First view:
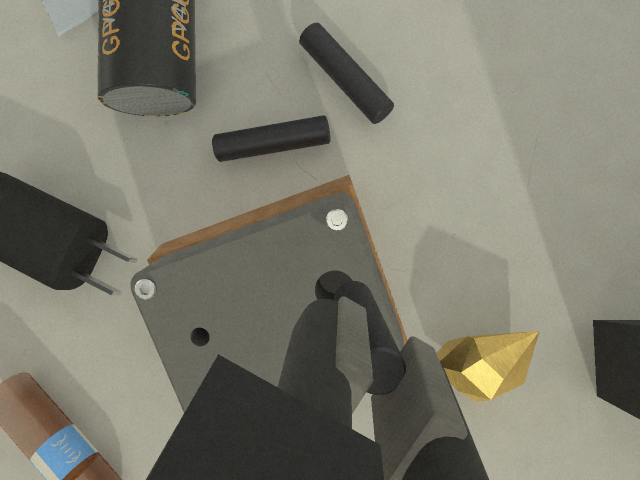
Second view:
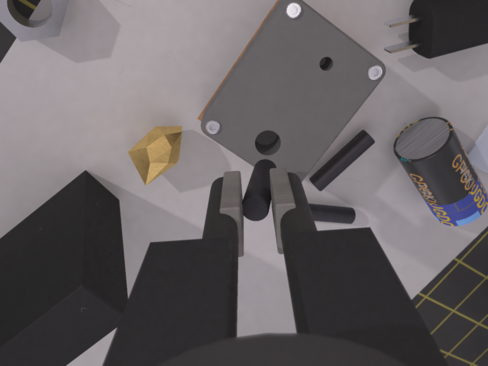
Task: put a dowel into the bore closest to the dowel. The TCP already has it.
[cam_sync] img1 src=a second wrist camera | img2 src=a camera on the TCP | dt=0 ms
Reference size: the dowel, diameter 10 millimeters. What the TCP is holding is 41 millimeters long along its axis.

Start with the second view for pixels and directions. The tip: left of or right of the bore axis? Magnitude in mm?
left, 3.7 mm
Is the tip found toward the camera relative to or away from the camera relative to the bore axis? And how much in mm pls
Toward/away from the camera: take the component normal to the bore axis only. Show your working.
The second view: tip at (265, 169), bore at (267, 143)
The first view: tip at (352, 298), bore at (335, 290)
Let g be the gap along the axis, d the offset away from the second view's camera, and s the offset to the right in the second view
s ≈ -3.7 mm
In the second view it looks 10.8 mm out along the axis: 0.27 g + 0.96 d + 0.03 s = 10.8
In the first view it looks 1.4 mm out along the axis: 0.26 g - 0.94 d - 0.23 s = 1.4
Solving: g = 21.4 mm, d = 5.3 mm
=> away, 5.3 mm
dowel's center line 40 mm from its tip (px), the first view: (379, 370)
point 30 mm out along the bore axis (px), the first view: (330, 322)
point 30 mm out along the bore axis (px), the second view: (272, 162)
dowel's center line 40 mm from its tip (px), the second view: (255, 207)
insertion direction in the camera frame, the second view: [-0.02, -0.34, 0.94]
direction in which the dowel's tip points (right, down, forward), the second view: [0.13, -0.36, 0.92]
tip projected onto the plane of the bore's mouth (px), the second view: (262, 155)
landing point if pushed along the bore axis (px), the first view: (353, 278)
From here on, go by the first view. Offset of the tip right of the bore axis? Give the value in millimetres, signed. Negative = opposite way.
+5.4
